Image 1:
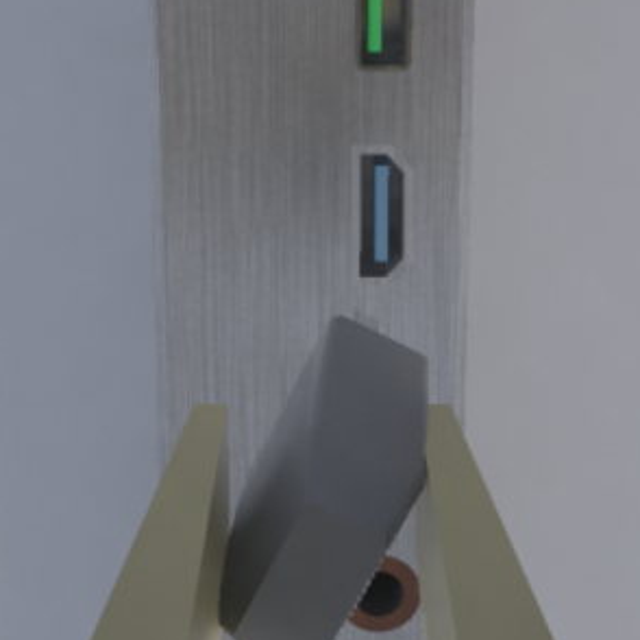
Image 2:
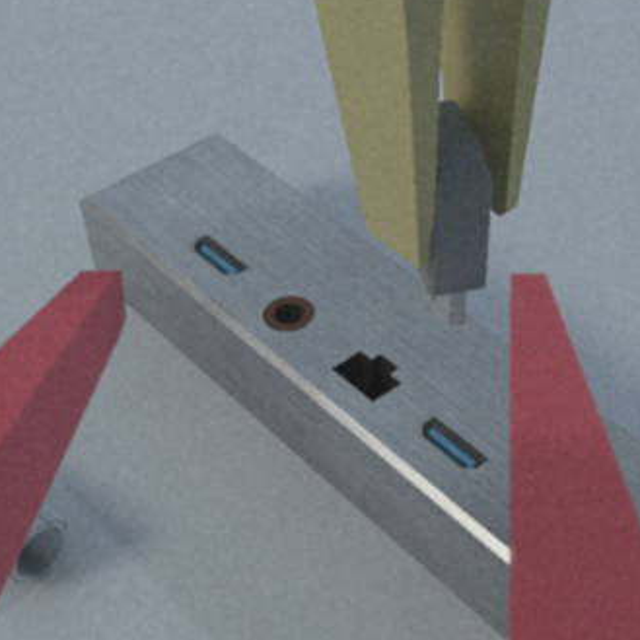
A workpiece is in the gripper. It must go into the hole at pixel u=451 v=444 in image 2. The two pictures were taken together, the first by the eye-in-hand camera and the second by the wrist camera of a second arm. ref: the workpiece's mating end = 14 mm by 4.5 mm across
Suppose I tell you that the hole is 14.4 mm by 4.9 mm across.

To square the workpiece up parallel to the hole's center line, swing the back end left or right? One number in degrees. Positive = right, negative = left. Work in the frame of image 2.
-3
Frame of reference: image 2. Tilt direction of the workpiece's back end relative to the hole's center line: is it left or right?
right
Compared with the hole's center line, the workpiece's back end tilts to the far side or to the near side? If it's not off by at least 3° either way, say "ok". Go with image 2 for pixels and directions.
far side
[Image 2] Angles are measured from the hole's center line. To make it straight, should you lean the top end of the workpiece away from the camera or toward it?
toward
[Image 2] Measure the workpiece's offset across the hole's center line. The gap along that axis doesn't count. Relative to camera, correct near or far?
Near
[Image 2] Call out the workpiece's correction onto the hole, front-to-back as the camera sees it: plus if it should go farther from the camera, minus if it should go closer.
-8 mm
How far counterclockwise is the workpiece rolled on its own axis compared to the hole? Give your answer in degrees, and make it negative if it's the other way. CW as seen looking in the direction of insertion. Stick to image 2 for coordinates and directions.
-26
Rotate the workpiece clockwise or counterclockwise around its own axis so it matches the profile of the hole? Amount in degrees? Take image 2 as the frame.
26° counterclockwise
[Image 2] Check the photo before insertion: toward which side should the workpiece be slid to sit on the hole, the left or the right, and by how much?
The right, 1 mm
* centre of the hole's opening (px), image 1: (381, 216)
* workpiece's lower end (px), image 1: (342, 378)
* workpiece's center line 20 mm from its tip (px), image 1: (326, 484)
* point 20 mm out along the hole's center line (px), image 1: (389, 282)
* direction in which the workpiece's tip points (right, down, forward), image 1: [0.08, -0.24, 0.97]
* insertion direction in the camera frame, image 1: [0.00, -0.23, 0.97]
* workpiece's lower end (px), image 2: (440, 301)
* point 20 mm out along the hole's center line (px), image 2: (449, 364)
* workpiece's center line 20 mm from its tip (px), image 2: (443, 205)
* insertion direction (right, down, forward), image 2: [-0.01, 0.77, 0.64]
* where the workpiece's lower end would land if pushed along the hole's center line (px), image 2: (444, 409)
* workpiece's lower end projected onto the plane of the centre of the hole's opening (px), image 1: (339, 276)
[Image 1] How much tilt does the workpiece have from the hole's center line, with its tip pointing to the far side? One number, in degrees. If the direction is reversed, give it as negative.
0
